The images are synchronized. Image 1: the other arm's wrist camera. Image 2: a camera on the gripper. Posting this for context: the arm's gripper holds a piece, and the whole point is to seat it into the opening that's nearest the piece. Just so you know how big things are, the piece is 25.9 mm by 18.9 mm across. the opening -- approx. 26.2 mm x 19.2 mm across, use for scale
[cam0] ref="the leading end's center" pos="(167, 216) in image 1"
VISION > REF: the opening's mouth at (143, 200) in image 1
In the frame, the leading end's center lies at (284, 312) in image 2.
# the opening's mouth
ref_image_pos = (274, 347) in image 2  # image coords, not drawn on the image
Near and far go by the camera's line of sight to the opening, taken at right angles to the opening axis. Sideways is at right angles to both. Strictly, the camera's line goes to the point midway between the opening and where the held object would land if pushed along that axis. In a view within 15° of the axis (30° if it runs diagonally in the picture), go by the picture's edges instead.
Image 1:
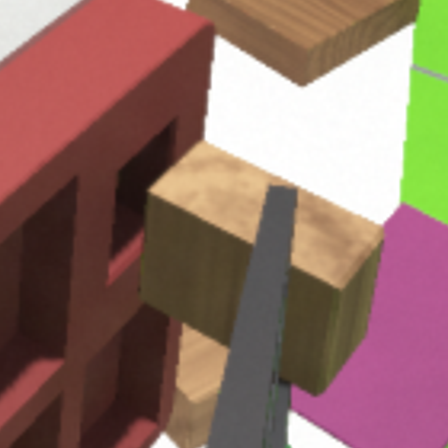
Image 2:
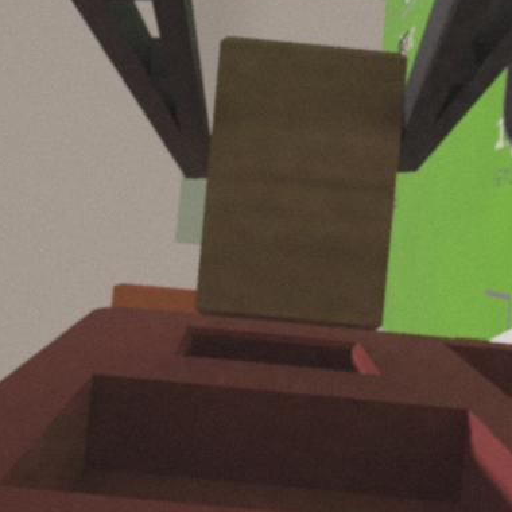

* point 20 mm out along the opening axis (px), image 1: (234, 248)
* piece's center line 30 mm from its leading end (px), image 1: (309, 290)
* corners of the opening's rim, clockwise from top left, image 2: (192, 327), (353, 342), (372, 372), (181, 354)
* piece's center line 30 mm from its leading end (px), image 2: (304, 113)
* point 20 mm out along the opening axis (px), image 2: (287, 214)
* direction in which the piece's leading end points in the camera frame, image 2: [-0.10, 1.00, 0.00]
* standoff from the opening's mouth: 5.4 mm
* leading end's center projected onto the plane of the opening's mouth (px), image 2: (281, 348)
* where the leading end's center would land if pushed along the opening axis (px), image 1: (143, 204)
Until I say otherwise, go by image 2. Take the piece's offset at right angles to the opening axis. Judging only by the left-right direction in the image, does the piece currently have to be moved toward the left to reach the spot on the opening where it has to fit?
Yes
